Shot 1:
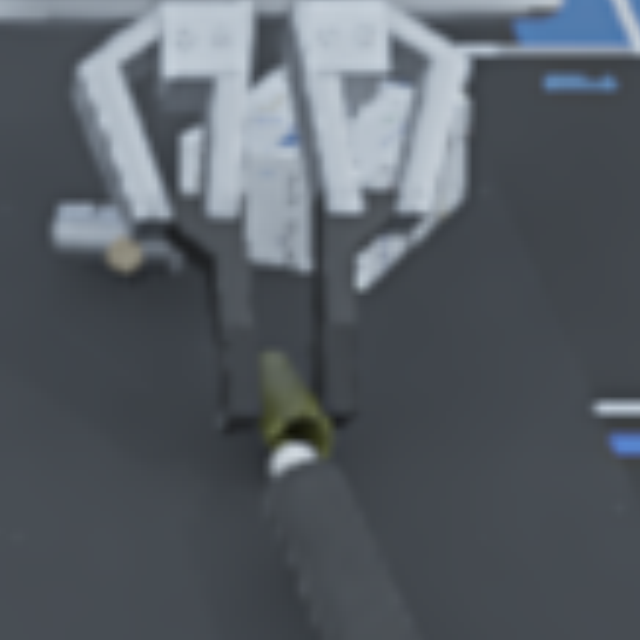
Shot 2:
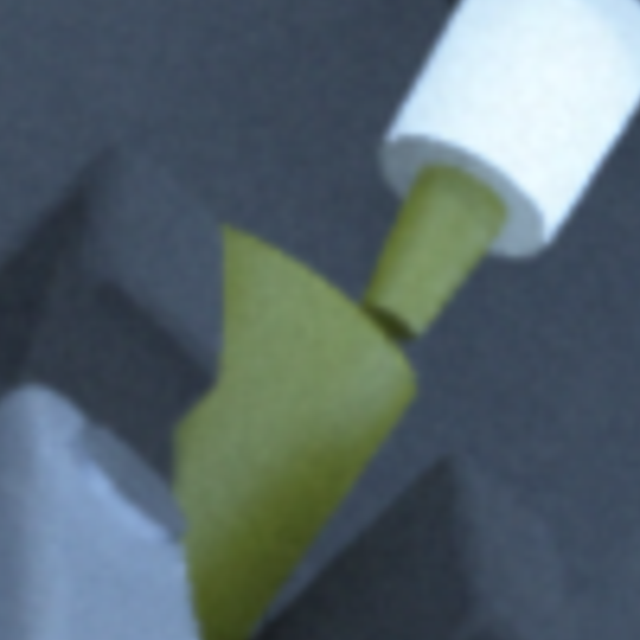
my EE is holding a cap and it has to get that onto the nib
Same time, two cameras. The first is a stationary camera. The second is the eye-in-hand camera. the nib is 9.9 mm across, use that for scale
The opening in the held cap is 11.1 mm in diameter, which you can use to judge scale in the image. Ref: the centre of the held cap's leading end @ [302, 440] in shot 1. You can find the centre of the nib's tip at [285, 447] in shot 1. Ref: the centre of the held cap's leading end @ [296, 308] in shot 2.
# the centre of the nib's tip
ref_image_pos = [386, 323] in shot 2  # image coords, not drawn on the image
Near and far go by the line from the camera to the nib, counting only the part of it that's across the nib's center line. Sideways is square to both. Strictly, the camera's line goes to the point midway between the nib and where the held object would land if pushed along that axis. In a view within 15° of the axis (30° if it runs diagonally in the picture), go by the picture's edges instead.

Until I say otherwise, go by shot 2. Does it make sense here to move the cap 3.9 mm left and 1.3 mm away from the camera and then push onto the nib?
Not yet. That move goes the wrong way. Swing the cap's rear end 3° right and 8° toward the camera, pivoting on its leading end. Move the cap 3.9 mm right and 1.3 mm away from the camera. Then push it straight on.
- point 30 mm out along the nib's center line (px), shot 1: [256, 380]
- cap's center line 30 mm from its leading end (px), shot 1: [274, 393]
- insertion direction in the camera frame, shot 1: [0.19, 0.37, -0.91]
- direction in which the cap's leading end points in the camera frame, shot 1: [0.18, 0.23, -0.96]
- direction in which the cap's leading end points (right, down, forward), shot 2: [0.56, -0.77, 0.31]
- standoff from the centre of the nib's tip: 2.2 mm
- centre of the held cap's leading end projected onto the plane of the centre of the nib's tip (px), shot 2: [319, 269]
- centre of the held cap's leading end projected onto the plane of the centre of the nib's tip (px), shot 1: [304, 445]
